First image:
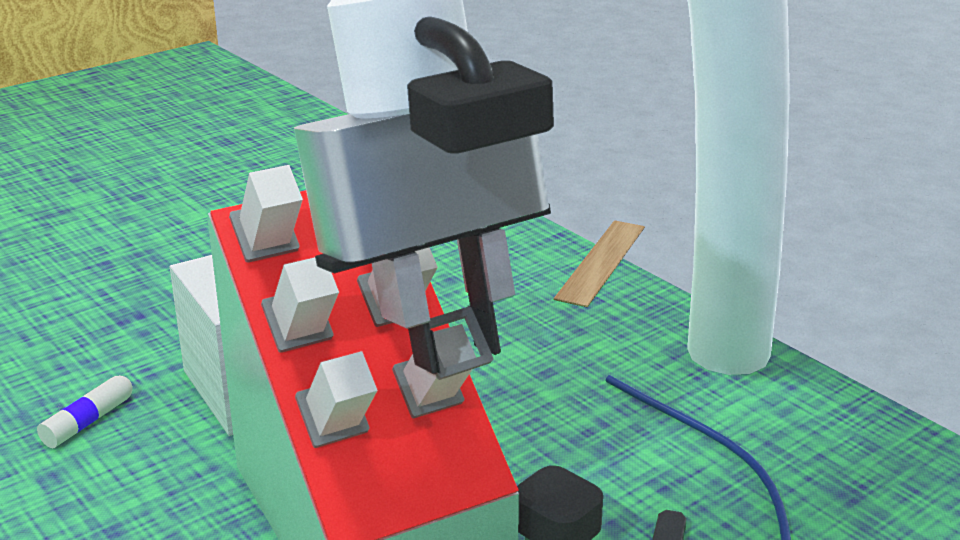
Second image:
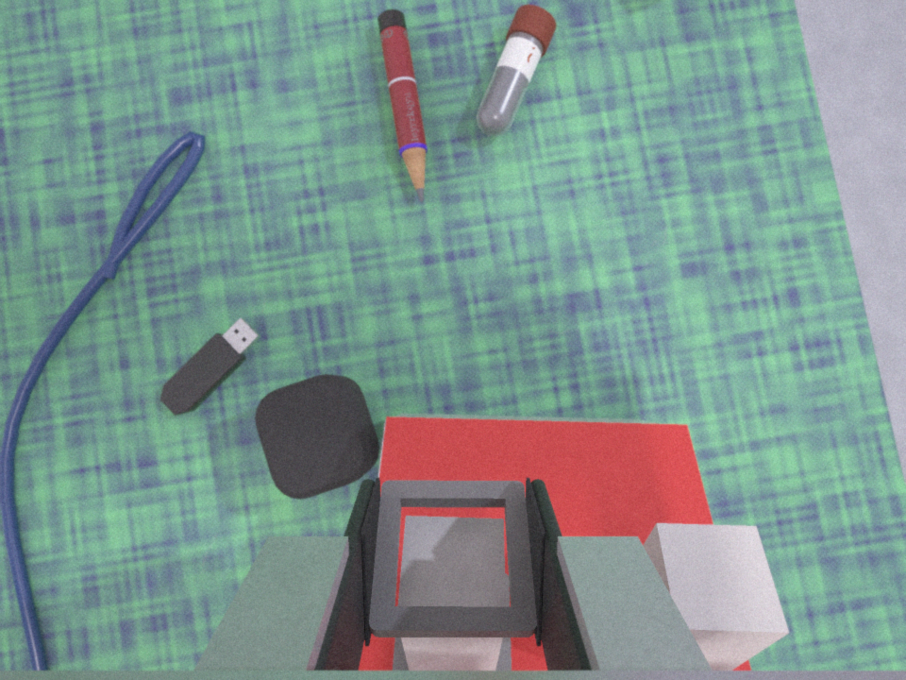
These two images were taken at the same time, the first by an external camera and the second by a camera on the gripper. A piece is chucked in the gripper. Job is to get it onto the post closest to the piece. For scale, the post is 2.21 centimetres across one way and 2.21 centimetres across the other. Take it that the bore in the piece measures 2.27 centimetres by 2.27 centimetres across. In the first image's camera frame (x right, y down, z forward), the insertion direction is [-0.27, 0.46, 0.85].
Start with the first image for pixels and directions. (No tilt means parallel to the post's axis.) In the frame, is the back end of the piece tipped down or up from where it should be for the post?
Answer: down
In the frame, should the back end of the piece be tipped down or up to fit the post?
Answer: up
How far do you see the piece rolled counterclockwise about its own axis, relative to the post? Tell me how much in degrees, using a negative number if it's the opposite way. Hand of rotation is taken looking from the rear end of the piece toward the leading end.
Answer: +2
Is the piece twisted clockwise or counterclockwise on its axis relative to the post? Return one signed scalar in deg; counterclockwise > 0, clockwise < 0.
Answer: +2
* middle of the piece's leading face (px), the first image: (453, 344)
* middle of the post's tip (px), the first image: (450, 347)
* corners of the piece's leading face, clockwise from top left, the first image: (414, 325), (468, 308), (492, 362), (437, 380)
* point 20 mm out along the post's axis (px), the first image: (460, 331)
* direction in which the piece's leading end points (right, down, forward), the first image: [-0.29, 0.41, 0.87]
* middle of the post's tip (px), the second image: (453, 566)
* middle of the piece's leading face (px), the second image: (452, 557)
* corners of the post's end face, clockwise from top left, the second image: (405, 515), (503, 518), (506, 623), (396, 619)
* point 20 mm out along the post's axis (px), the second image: (453, 527)
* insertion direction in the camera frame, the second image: [0.00, 0.65, 0.76]
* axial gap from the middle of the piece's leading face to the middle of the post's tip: 4.8 mm
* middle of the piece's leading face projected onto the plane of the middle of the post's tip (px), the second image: (452, 565)
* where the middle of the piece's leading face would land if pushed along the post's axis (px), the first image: (450, 348)
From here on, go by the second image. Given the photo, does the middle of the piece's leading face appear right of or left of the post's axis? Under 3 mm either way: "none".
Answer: none
